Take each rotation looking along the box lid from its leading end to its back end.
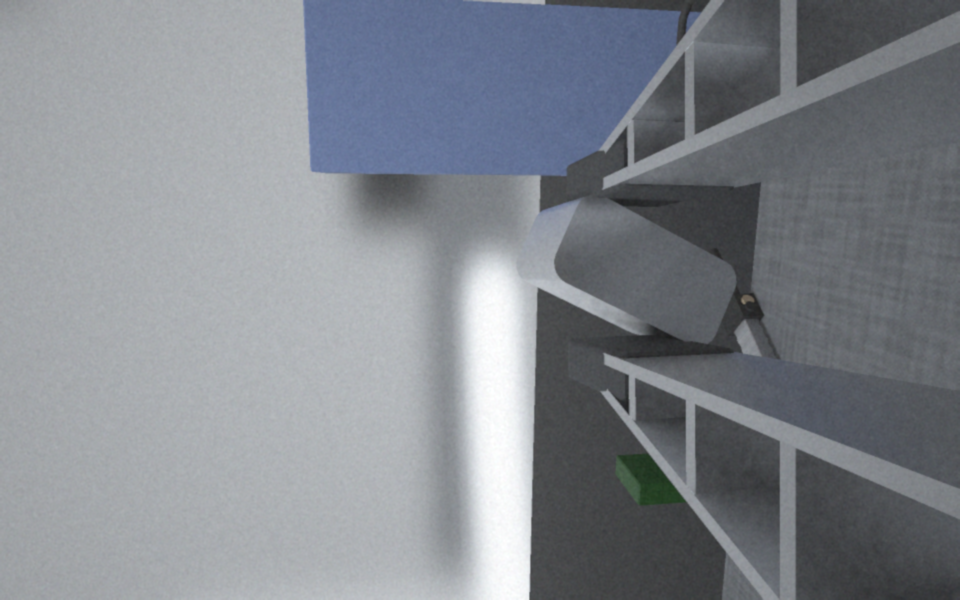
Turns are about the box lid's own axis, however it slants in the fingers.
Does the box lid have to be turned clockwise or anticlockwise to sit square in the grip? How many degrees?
clockwise, 26 degrees
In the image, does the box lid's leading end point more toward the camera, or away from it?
away
